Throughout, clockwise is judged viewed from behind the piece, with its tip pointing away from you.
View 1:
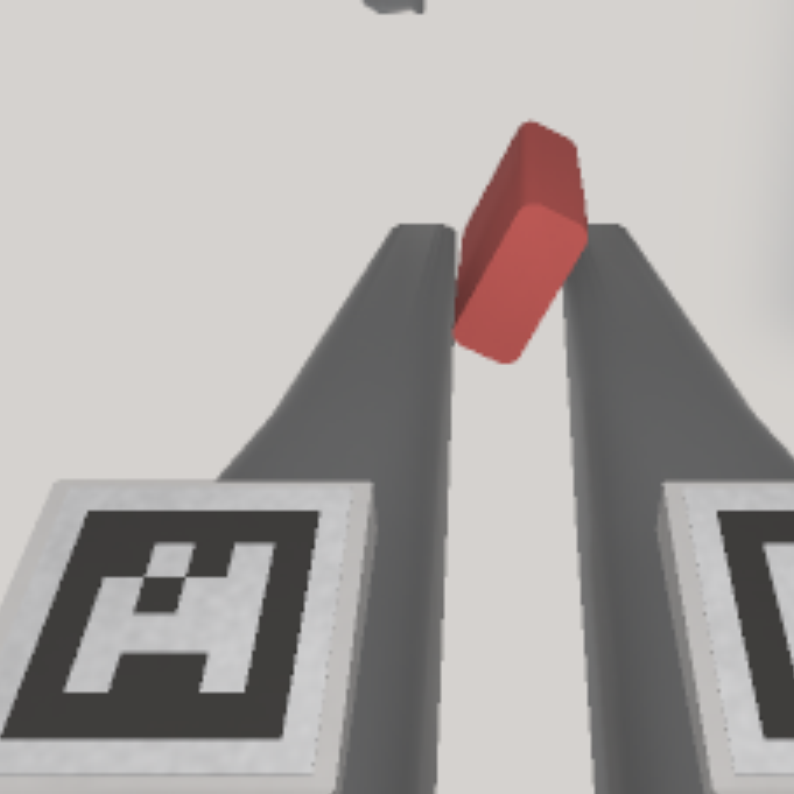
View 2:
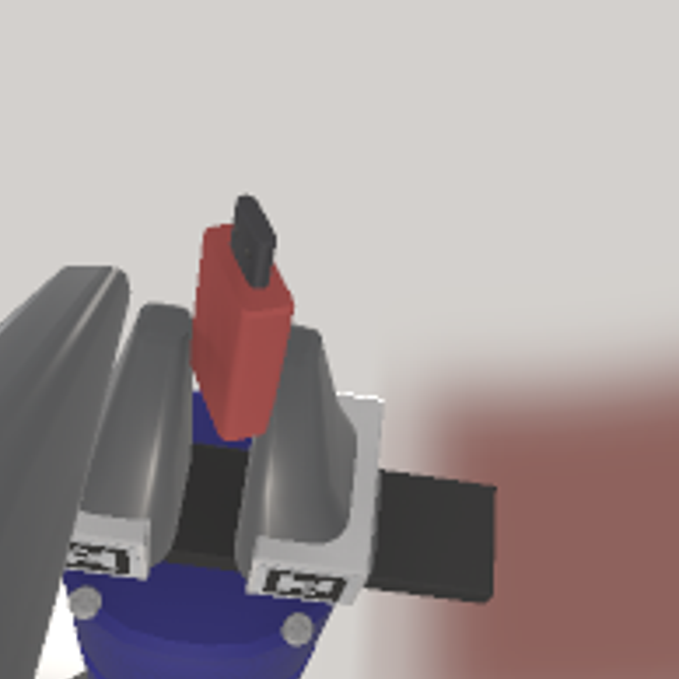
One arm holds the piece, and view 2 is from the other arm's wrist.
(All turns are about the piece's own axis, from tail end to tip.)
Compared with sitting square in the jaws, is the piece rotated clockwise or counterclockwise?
Clockwise

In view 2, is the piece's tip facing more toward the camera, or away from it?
Toward
